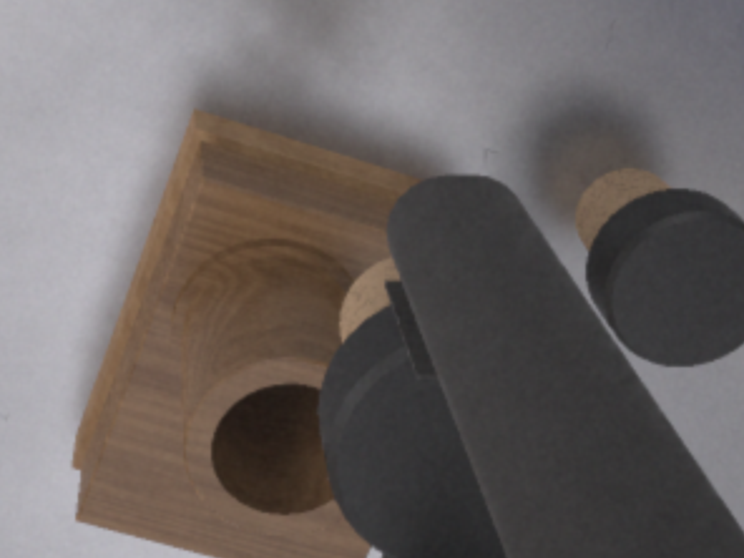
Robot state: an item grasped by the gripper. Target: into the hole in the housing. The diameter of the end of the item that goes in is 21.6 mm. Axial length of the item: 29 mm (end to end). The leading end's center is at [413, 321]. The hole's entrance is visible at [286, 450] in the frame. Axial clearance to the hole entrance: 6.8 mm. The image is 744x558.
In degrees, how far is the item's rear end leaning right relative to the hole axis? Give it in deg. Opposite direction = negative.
0

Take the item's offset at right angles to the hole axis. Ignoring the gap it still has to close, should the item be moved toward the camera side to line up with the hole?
No

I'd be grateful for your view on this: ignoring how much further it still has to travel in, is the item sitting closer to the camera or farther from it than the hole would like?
closer

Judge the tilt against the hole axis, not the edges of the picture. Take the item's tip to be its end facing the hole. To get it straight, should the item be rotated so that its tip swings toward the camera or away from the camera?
Toward the camera

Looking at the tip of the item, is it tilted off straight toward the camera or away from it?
Away

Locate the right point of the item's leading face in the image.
[485, 304]

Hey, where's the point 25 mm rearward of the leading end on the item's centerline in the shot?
[456, 437]

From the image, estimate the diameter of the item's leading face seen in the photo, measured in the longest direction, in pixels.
148 px

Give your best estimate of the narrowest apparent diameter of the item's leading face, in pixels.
133 px

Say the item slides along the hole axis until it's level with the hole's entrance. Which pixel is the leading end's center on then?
[403, 294]

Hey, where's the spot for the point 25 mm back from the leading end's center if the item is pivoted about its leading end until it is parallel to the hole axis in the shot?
[460, 444]
